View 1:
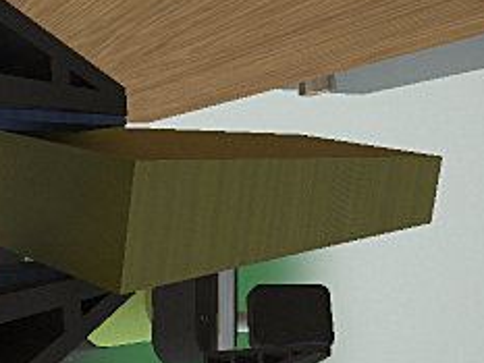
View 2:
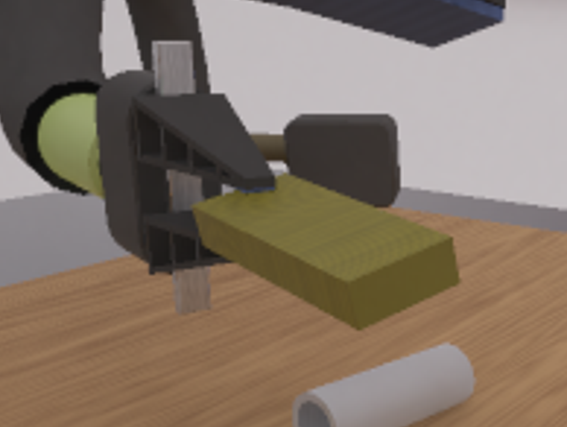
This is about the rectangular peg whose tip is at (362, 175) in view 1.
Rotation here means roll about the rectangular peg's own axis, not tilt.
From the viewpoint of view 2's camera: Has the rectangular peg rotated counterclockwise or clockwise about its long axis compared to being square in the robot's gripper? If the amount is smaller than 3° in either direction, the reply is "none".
counterclockwise

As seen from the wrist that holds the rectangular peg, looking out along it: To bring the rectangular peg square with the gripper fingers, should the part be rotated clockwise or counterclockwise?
counterclockwise
